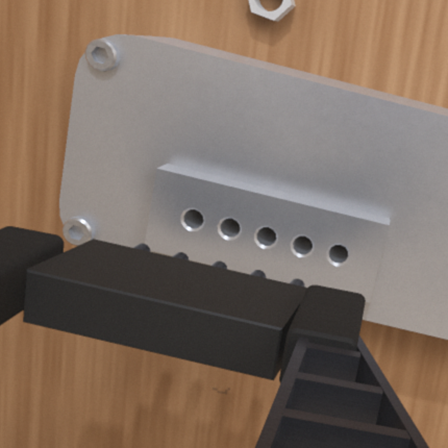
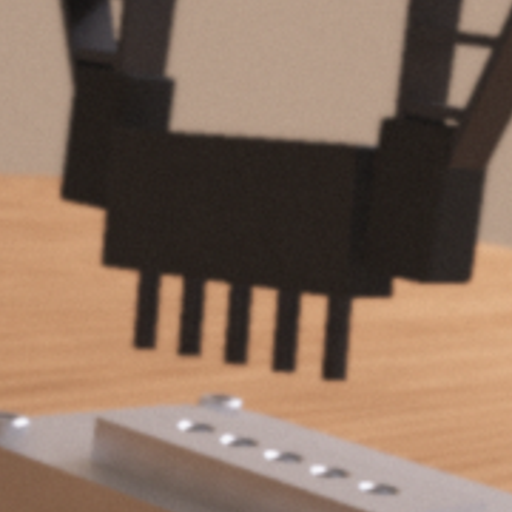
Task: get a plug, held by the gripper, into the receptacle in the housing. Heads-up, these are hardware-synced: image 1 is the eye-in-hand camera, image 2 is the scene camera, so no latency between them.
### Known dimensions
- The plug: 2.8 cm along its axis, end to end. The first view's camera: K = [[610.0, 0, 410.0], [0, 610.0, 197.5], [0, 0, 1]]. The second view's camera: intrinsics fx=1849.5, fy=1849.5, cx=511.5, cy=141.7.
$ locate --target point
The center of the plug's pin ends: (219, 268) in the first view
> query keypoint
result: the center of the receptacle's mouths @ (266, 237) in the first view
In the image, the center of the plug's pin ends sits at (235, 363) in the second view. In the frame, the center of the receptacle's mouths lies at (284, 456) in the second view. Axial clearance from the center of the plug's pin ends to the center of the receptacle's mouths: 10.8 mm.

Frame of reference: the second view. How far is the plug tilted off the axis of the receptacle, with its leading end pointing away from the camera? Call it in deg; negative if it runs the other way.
-4

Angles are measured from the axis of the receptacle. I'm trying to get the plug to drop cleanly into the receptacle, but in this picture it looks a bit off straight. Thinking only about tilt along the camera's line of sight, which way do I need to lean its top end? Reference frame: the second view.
Toward the camera

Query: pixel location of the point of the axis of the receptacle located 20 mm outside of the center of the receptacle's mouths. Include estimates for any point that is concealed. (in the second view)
(306, 298)

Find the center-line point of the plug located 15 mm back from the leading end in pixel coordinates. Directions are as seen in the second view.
(244, 243)

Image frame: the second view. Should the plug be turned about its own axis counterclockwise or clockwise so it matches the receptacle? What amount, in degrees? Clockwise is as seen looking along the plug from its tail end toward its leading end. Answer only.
3° clockwise

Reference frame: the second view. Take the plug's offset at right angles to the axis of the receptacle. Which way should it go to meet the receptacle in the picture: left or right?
Right

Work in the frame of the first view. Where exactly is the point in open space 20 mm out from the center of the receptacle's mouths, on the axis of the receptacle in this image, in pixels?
(241, 269)

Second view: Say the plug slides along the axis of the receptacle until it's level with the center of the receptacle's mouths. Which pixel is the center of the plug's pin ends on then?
(223, 448)

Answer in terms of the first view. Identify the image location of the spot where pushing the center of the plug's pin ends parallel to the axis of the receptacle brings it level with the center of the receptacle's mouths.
(234, 251)

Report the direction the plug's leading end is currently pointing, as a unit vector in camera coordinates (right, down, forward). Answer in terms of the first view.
[0.08, -0.20, 0.98]

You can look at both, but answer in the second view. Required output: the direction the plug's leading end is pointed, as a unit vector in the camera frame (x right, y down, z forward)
[-0.08, 1.00, -0.01]

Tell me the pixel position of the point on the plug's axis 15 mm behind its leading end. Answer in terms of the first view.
(187, 295)
